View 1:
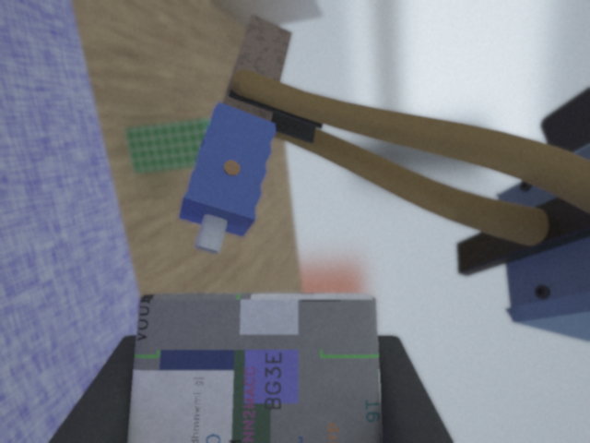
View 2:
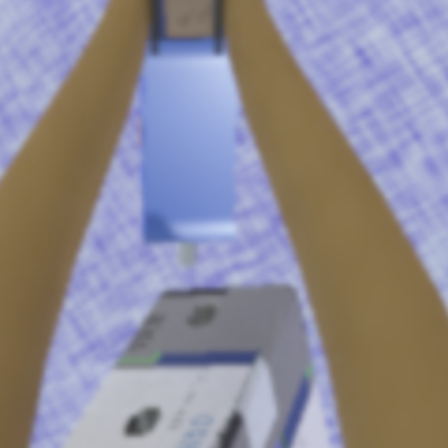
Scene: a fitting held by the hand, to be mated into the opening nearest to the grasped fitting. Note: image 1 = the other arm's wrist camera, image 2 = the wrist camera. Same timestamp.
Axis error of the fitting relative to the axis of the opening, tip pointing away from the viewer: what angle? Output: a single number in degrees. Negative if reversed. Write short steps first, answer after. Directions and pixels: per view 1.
If it were straight, the fitting would be seen about 96° from end-on
It's seen about 108° from end-on
Its tail end leans 108 - 96 = 12° away from the viewer, so its tip points toward the viewer
So: -12
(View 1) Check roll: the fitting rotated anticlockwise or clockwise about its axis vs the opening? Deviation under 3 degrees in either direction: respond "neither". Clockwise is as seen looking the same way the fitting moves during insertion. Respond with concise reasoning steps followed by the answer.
Across its tip, its midline runs from (194, 246) to (218, 253)
Matched to the opening, that would run from (194, 247) to (218, 251)
So it's rolled about 20° anticlockwise
So: Anticlockwise
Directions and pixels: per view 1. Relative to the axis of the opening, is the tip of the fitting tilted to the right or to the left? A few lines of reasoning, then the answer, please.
Tip at (206, 249)
50 mm back along its center line: (255, 81)
If it were straight, that would be at (216, 41)
The difference has a component of 43.1 px to the right
At about 3.96 px/mm, that's 43.1 / 3.96 = 10.9 mm
Its tail end leans asin(10.9 / 50) = 13° that way, so its tip points to the left
So: Left
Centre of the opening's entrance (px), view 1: (193, 293)
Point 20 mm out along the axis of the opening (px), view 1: (198, 199)
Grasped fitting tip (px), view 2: (186, 254)
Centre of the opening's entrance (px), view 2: (203, 313)
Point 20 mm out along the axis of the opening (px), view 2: (173, 165)
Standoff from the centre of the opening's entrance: 9.1 mm
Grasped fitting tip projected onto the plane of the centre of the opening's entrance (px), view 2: (200, 322)
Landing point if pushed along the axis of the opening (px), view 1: (204, 293)
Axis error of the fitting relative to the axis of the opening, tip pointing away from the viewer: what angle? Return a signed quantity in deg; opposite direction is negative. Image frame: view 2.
14
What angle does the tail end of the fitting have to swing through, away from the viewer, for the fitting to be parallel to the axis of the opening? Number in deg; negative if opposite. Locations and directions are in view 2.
14
